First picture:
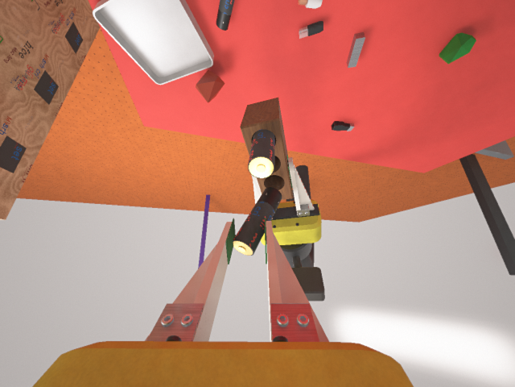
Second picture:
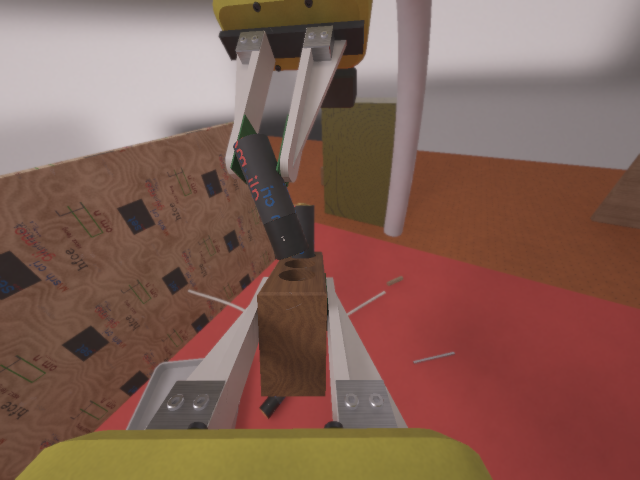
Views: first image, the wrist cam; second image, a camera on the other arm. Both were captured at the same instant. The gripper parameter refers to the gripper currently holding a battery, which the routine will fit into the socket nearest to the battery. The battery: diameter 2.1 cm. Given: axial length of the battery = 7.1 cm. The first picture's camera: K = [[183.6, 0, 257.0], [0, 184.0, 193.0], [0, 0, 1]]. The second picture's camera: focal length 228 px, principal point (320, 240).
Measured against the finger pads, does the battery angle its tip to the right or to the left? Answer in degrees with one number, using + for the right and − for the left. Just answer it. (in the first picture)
24
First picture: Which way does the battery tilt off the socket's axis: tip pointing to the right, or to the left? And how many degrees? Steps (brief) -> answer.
Tip at (273, 194)
50 mm back along its center line: (252, 229)
If it were straight, that would be at (272, 233)
The difference has a component of 19.9 px to the left
At about 1.12 px/mm, that's 19.9 / 1.12 = 17.8 mm
Its back end leans asin(17.8 / 50) = 21° that way, so its tip points to the right
So: right, 21°
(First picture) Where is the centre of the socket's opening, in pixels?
(274, 183)
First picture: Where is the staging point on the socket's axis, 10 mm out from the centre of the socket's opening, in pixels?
(274, 189)
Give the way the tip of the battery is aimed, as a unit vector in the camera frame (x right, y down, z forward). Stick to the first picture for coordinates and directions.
[0.42, -0.64, 0.65]
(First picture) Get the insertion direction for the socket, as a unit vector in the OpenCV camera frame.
[0.07, -0.68, 0.73]
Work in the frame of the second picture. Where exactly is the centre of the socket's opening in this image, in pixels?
(297, 274)
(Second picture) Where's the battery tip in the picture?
(293, 253)
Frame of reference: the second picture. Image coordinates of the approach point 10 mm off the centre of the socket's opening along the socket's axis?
(297, 259)
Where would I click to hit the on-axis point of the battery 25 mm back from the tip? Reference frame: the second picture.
(278, 215)
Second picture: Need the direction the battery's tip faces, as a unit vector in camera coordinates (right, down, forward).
[0.34, 0.93, 0.10]
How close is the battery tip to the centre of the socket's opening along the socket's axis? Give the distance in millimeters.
14.5 mm
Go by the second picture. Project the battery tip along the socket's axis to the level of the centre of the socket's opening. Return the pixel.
(293, 276)
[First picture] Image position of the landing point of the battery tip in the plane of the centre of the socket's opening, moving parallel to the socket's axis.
(273, 185)
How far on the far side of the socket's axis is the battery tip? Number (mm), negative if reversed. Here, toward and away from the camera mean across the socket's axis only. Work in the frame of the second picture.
-3.2
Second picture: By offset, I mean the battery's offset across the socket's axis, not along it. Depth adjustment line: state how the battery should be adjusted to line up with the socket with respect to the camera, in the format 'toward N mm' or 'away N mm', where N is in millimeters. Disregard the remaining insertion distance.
away 3.2 mm
